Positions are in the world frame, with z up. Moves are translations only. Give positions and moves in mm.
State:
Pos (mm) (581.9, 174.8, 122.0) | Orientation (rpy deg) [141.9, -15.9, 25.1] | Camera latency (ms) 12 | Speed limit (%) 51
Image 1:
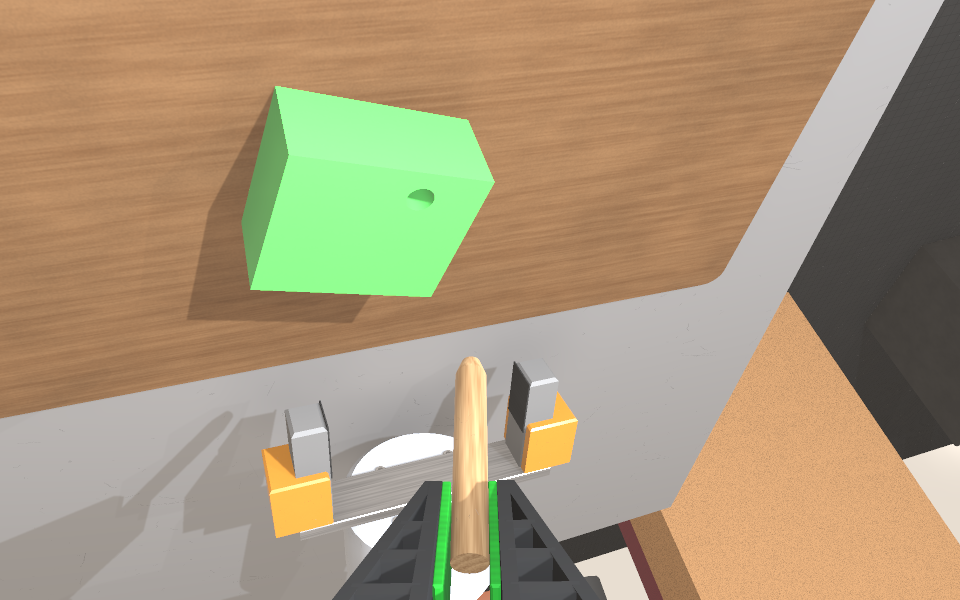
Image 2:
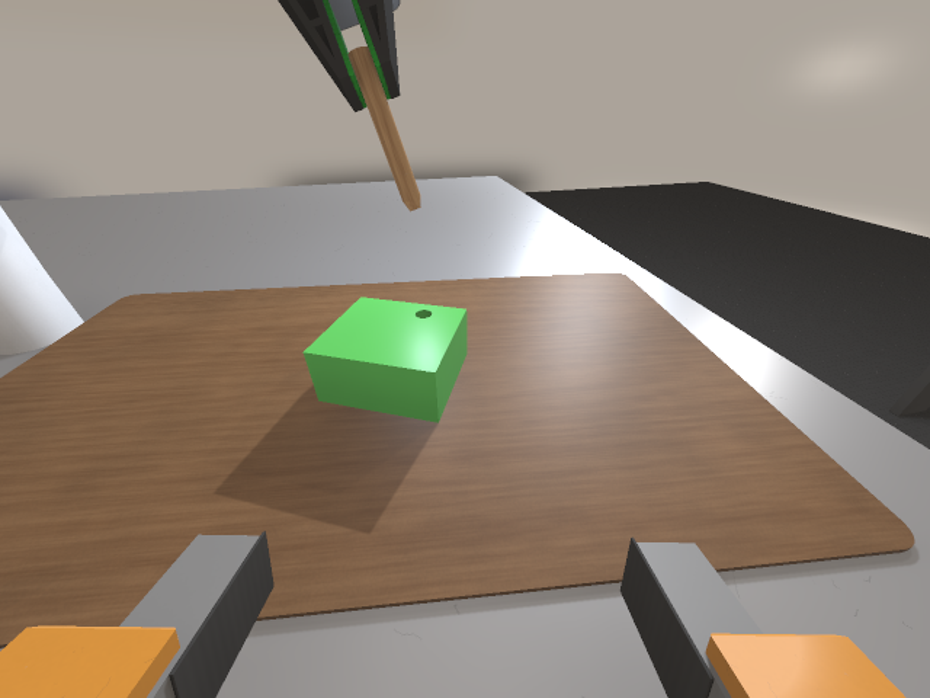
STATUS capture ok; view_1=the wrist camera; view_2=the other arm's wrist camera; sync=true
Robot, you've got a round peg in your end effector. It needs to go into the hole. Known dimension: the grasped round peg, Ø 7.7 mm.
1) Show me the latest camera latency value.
12 ms
